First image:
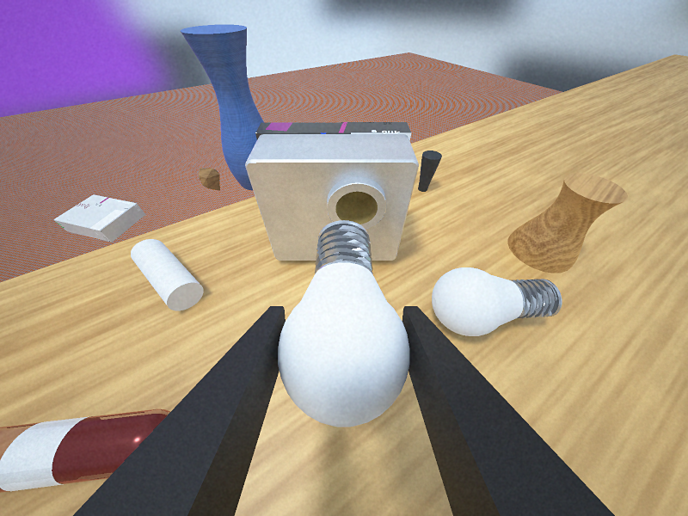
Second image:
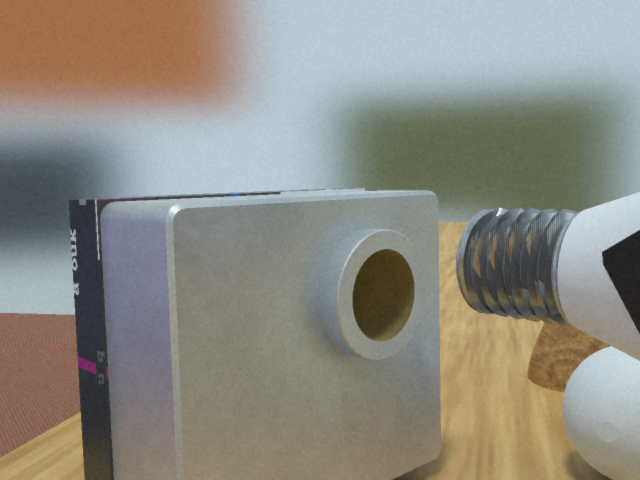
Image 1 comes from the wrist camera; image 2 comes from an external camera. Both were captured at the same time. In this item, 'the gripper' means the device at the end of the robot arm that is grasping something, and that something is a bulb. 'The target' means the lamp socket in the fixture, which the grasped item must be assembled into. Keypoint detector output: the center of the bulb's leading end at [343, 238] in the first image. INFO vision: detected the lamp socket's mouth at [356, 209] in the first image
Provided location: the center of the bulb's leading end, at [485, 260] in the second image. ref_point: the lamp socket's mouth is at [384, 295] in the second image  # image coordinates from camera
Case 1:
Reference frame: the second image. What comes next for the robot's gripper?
Move the bulb 12 mm down in the image and 11 mm away from the camera. Then guide it straight in.
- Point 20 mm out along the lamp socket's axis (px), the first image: [357, 230]
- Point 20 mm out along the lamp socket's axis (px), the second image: [439, 303]
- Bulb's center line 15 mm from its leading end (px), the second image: [541, 265]
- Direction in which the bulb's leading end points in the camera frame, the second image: [-0.68, -0.05, 0.73]
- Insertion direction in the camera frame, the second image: [-0.68, -0.05, 0.73]
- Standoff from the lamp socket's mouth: 40 mm
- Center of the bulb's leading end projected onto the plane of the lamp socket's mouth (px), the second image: [364, 250]
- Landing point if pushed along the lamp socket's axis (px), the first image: [343, 191]
